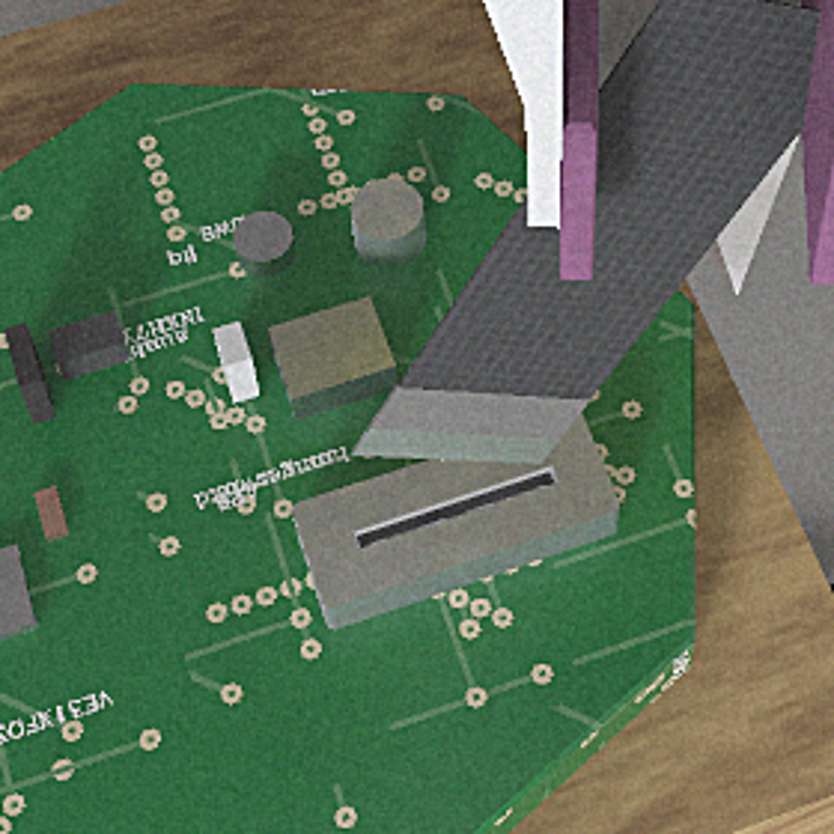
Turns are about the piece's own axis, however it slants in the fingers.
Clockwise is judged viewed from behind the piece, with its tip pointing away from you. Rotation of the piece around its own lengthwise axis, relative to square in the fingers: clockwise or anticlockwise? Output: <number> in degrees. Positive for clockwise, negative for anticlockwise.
-16
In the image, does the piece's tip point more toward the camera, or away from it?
away
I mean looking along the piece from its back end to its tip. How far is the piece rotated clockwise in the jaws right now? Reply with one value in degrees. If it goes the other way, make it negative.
-16
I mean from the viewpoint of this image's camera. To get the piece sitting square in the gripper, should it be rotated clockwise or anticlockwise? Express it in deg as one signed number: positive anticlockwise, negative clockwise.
-16
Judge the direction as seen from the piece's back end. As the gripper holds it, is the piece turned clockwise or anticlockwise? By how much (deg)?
anticlockwise, 16 deg
